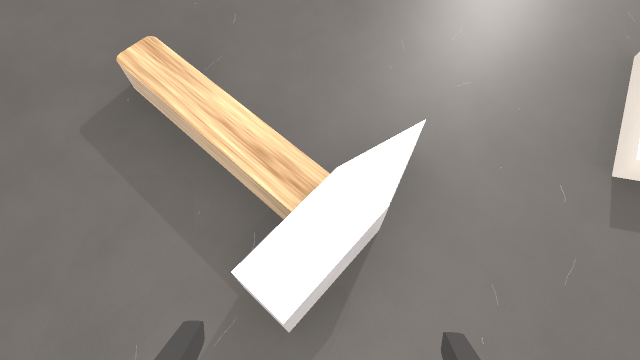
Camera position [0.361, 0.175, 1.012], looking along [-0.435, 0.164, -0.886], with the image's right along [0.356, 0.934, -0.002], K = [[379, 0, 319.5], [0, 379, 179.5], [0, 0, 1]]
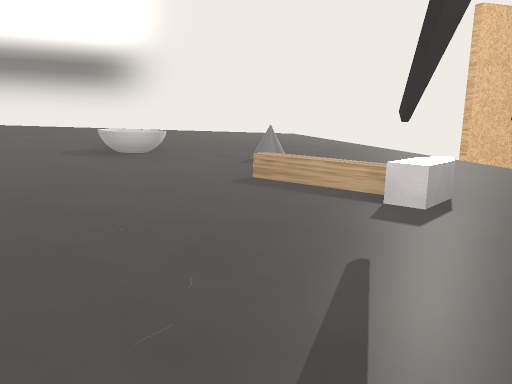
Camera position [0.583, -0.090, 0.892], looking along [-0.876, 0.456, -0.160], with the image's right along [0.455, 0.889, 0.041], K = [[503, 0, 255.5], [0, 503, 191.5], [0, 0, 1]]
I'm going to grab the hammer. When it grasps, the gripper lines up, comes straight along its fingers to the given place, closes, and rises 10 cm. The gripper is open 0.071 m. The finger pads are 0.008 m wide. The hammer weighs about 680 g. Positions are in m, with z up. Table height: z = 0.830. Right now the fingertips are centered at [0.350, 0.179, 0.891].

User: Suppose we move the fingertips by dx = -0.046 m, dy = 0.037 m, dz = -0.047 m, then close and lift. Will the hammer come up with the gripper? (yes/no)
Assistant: no

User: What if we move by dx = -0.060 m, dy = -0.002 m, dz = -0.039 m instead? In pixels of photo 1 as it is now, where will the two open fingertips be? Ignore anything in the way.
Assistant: [192, 210] and [347, 216]
